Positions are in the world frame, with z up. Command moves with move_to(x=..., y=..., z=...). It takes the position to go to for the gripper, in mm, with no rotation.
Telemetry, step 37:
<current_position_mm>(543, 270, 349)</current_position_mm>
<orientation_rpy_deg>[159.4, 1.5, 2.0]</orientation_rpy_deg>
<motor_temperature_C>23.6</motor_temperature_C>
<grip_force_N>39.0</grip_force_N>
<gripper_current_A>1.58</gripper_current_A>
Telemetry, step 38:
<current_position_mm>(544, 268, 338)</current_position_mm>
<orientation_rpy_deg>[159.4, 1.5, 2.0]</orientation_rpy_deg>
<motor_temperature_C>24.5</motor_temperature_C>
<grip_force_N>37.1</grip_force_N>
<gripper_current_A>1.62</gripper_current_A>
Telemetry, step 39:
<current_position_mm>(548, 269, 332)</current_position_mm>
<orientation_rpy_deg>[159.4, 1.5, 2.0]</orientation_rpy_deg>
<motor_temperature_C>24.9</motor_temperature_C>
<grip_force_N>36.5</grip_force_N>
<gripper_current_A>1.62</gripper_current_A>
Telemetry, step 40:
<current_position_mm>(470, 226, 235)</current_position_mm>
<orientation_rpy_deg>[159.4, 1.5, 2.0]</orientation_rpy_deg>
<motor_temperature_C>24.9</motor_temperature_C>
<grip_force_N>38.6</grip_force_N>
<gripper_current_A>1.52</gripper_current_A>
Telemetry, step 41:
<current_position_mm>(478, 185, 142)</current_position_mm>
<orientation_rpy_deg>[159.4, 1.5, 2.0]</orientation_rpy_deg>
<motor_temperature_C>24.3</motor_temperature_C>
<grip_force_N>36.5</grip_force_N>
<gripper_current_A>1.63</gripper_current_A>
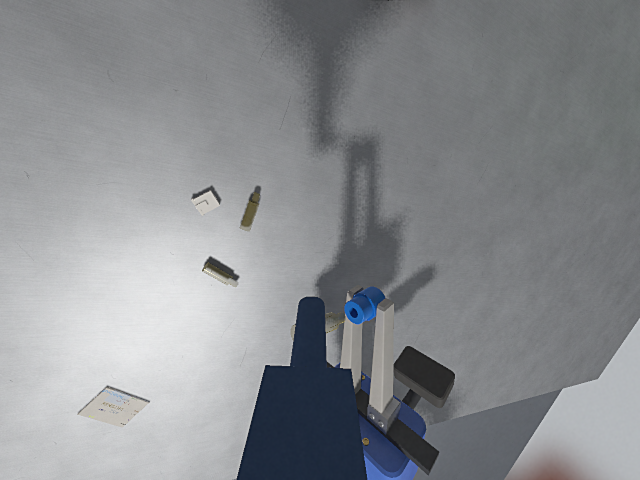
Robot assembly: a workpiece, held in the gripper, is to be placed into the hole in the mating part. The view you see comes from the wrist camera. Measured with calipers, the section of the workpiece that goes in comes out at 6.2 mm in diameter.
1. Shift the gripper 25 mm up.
move_to(x=478, y=185, z=167)
